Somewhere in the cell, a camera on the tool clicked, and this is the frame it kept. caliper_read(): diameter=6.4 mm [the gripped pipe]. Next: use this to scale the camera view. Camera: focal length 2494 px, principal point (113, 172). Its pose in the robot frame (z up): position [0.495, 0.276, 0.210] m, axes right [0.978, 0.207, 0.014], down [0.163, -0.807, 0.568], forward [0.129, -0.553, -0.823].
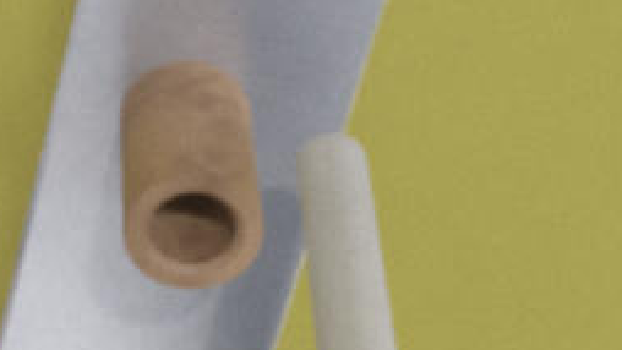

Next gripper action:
Swing the gripped pipe's back end 3° farther from the camera, pivoting on its tip. Shift the gripped pipe 13 mm left and 6 mm farther from the camera. Then guide it straight in.
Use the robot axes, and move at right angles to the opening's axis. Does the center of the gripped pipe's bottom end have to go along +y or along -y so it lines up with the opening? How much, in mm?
10 mm -y
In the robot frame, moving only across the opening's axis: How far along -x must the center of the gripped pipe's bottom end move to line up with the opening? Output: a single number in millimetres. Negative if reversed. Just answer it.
11
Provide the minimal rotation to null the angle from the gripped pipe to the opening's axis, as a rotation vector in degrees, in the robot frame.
[3, 2, 0]
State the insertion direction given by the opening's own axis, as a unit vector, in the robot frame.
[0.00, 0.00, -1.00]
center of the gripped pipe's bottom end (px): (331, 163)
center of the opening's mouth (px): (192, 233)
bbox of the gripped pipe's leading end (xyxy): [296, 133, 366, 192]
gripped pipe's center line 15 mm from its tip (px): (343, 254)
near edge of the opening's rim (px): (188, 197)
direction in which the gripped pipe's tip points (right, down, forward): [0.00, -0.52, 0.85]
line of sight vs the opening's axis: 36°
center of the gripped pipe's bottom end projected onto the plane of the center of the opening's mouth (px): (331, 161)
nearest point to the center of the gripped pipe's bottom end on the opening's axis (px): (193, 235)
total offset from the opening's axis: 15 mm
